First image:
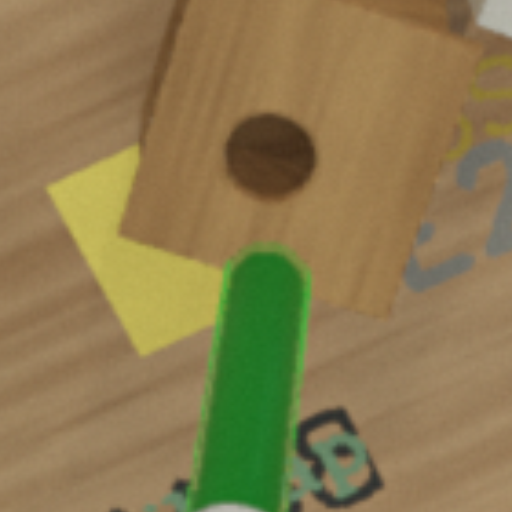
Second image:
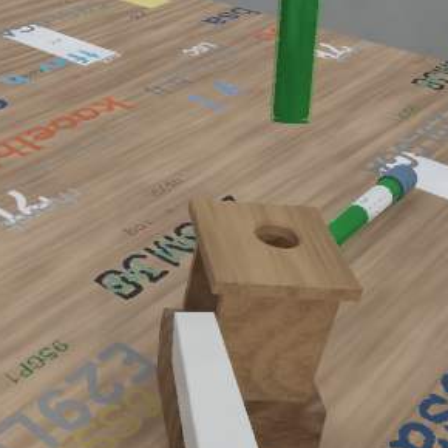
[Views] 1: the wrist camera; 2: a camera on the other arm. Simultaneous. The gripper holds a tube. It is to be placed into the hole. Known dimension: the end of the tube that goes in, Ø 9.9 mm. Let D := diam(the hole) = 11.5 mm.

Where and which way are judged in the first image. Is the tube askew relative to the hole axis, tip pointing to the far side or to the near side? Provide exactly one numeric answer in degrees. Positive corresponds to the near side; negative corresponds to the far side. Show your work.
Tip at (268, 274)
30 mm back along its center line: (244, 451)
If it were straight, that would be at (251, 372)
The difference has a component of 84.5 px to the far side
At about 9.23 px/mm, that's 84.5 / 9.23 = 9.2 mm
Its rear end leans asin(9.2 / 30) = 18° that way, so its tip points to the near side
So: 18
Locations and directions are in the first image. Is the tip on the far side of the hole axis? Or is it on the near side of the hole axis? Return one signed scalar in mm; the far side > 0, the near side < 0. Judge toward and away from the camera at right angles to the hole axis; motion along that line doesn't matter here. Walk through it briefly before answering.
The first image: tip at (268, 274), hole at (269, 160)
The second image: tip at (290, 121), hole at (277, 233)
Let g be the gap along the axis, d the offset away from the first image's camera, and s the offset to the right in the first image
s ≈ 2.2 mm
In the first image it looks 12.5 mm out along the axis: 0.28 g + 0.96 d - 0.01 s = 12.5
In the second image it looks 27.2 mm out along the axis: 0.86 g + 0.44 d - 0.25 s = 27.2
Solving: g = 30.1 mm, d = 4.3 mm
So: 4.3
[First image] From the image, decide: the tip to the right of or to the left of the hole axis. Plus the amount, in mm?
Right, 2.2 mm
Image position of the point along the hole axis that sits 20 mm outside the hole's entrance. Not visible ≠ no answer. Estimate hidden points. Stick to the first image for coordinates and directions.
(260, 208)
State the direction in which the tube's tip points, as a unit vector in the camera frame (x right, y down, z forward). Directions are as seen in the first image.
[0.01, -0.63, 0.78]
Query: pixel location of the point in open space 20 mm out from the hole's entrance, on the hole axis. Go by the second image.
(296, 166)
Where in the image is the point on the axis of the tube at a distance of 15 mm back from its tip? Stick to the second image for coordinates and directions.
(295, 58)
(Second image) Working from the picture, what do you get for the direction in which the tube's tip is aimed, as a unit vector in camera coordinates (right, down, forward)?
[-0.02, 0.97, 0.22]
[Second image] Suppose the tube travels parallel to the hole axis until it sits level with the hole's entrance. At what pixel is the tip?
(263, 224)
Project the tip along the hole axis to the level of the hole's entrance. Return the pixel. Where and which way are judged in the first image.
(281, 197)
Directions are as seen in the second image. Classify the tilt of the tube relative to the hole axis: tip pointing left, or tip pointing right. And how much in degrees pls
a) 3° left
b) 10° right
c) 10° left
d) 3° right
b
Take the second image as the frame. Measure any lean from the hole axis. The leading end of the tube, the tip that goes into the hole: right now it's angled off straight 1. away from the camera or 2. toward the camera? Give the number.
2
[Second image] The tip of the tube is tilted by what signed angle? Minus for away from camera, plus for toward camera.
+15°
